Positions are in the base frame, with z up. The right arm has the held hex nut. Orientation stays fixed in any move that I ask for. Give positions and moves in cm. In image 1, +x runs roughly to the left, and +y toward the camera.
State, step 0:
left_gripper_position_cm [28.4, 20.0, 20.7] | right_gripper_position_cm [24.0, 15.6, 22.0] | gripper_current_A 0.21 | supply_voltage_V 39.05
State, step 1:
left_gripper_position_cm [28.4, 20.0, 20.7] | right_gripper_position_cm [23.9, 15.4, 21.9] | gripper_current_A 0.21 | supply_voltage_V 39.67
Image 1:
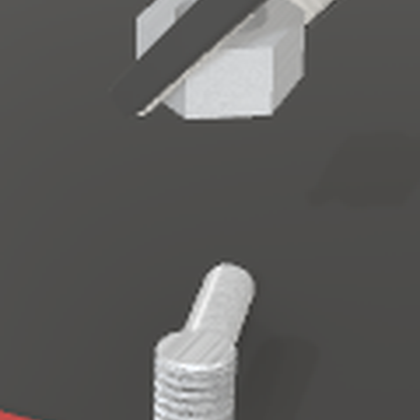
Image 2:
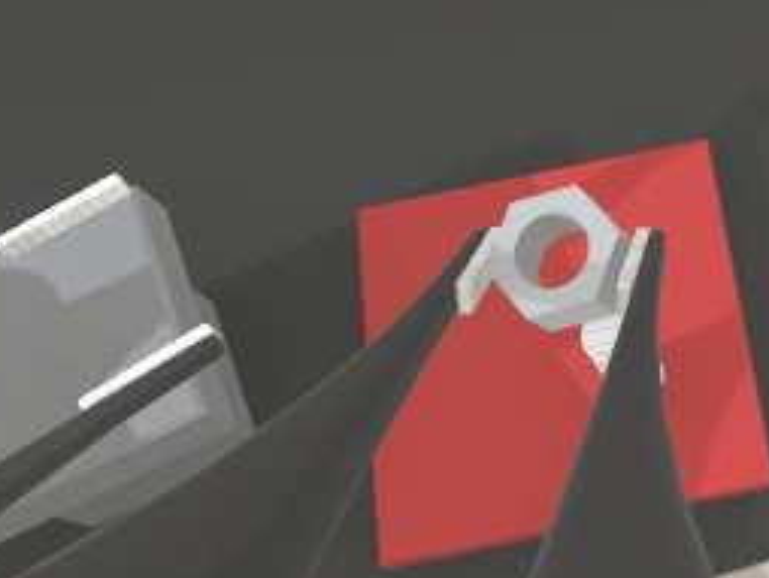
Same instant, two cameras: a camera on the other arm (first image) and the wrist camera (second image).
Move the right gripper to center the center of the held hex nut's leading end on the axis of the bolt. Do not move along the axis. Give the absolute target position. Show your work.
Now at [23.9, 15.4, 21.9]
Move by [0.2, 0.0, 0.0]
x: 23.9 + 0.2 = 24.1
y: 15.4 + 0.0 = 15.4
z: 21.9 + 0.0 = 21.9
So: [24.1, 15.4, 21.9]
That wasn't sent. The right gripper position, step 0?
[24.0, 15.6, 22.0]
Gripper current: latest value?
0.21 A
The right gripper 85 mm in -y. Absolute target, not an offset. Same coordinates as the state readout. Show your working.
Now at [23.9, 15.4, 21.9]
Move by [0.0, -8.5, 0.0]
x: 23.9 + 0.0 = 23.9
y: 15.4 - 8.5 = 6.9
z: 21.9 + 0.0 = 21.9
So: [23.9, 6.9, 21.9]
